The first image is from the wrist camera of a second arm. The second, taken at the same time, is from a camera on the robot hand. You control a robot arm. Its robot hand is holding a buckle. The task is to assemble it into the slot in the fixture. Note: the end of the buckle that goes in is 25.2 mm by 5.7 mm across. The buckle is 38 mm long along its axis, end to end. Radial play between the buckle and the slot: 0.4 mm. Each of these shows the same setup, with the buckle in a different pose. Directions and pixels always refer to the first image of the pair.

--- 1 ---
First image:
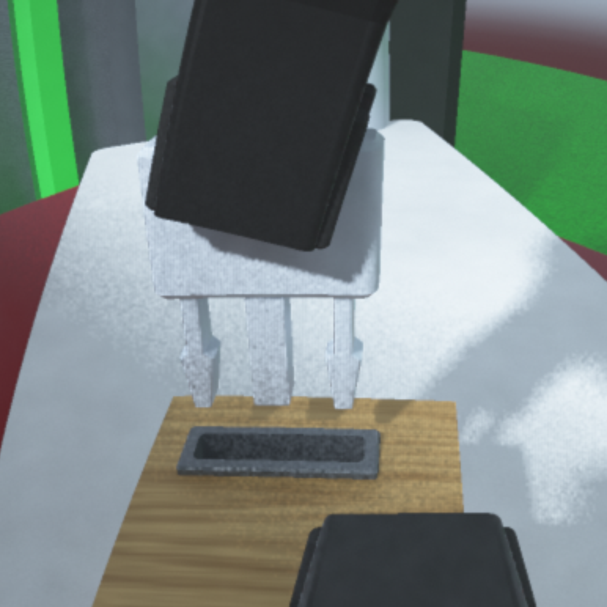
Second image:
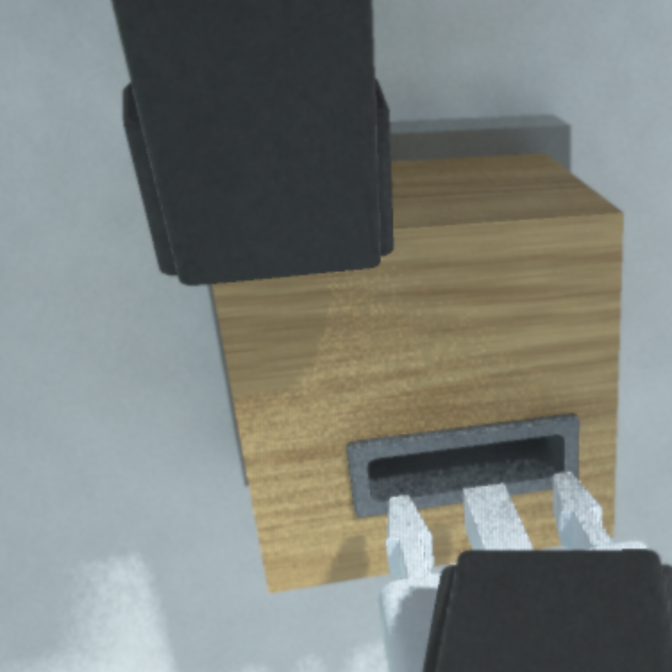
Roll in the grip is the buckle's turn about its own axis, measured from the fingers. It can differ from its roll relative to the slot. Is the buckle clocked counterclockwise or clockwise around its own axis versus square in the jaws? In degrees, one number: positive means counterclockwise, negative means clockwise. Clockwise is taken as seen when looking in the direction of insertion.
0
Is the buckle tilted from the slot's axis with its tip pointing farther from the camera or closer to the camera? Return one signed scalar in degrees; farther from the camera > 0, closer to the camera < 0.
0
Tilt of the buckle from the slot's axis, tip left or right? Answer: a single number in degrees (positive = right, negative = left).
0

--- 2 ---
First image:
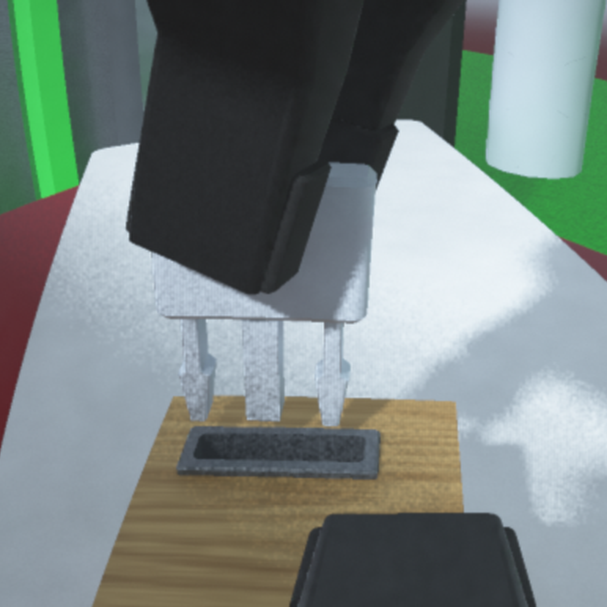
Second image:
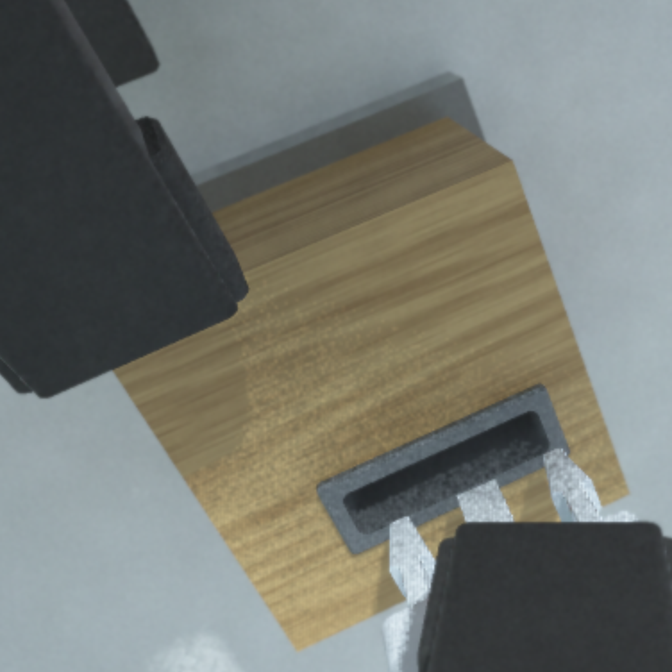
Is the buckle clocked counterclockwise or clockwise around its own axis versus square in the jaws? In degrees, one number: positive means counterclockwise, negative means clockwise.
19
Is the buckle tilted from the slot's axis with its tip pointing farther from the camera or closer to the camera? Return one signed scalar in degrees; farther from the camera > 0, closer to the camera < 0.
-1
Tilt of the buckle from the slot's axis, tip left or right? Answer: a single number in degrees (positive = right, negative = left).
-2
